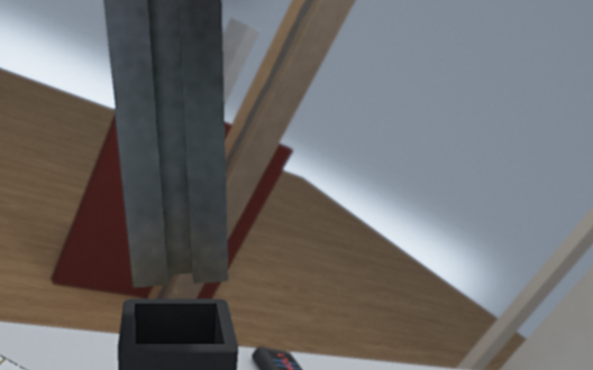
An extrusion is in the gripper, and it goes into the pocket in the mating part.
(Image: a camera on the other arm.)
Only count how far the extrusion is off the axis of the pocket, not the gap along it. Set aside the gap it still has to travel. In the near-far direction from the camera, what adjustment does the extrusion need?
Move it farther from the camera.

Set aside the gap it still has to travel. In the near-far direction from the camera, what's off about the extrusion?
It's too near the camera.

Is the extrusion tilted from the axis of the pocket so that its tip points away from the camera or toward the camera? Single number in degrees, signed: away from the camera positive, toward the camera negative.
-0.4

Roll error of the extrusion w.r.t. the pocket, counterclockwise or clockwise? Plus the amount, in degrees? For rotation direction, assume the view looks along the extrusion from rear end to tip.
clockwise, 0.7°

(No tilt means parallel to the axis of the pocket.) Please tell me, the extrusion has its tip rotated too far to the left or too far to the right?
Too far to the right.

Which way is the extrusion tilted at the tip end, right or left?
Right
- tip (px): (179, 266)
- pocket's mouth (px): (176, 322)
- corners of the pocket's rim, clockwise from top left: (134, 303), (216, 303), (224, 344), (130, 344)
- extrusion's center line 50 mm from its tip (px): (163, 17)
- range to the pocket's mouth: 13.6 cm

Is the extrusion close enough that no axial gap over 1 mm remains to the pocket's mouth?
no
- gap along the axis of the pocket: 15 mm
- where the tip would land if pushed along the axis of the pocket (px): (178, 325)
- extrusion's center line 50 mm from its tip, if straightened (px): (184, 16)
